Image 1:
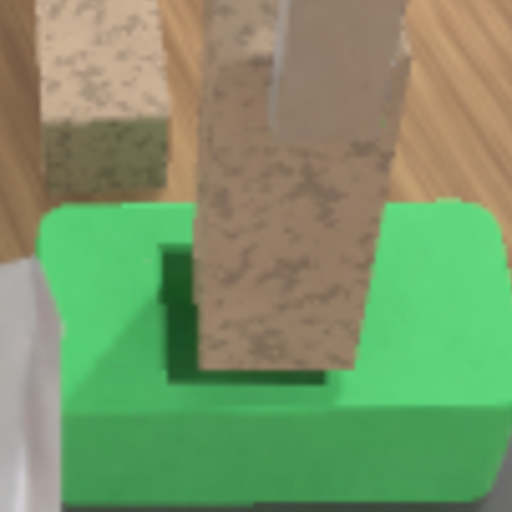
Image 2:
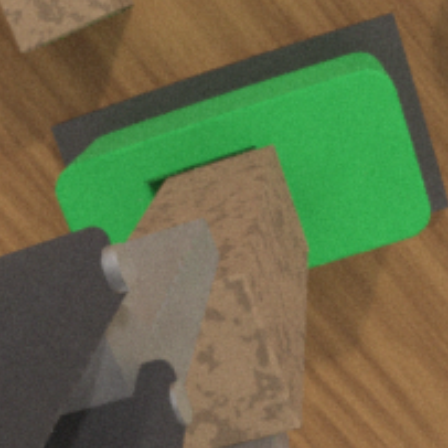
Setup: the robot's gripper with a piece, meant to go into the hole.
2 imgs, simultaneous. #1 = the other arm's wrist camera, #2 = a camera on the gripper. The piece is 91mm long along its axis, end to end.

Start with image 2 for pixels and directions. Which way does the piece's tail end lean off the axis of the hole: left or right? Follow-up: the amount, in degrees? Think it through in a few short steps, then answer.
Tip at (238,212)
50 mm back along its center line: (216,284)
If it were straight, that would be at (219,284)
The difference has a component of 3.1 px left
At about 5.02 px/mm, that's 3.1 / 5.02 = 0.6 mm
Its tail end leans asin(0.6 / 50) = 1° that way, so its tip points right
Answer: 1° left
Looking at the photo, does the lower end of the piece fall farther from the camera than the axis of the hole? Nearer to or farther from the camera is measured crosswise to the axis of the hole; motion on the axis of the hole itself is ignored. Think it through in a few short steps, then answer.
Image 2: tip at (238,212), hole at (217,218)
Image 1: tip at (270,304), hole at (239,311)
Let g be the gap along the axis, d the offset away from image 2's camera, and s the offset to the right in image 2
s ≈ 4.6 mm
In image 2 it looks -3.2 mm out along the axis: 0.31 g + 0.95 d - 0.03 s = -3.2
In image 1 it looks 2.0 mm out along the axis: 0.51 g - 0.77 d - 0.37 s = 2.0
Solving: g = 1.6 mm, d = -3.7 mm
Answer: no
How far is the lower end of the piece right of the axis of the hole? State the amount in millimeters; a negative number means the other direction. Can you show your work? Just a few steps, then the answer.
Tip at (238,212), hole at (217,218)
Gap along the axis ≈ 1.6 mm
Pushed straight in, it lands at (238,210)
Its miss has a component of 17.9 px right
Scale that way ≈ 3.92 px/mm
Offset = 17.9 / 3.92 = 4.6 mm
Answer: 4.6
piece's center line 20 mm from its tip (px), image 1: (277,245)
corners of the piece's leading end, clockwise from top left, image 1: (197,245), (334,243), (349,367), (204,369)
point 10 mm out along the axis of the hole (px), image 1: (242,283)
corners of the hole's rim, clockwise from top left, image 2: (146,184), (252,149), (288,252), (185,284)
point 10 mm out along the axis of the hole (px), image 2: (213,230)
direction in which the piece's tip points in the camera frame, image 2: [0.02, -0.33, 0.94]
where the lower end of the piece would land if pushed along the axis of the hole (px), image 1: (270,309)
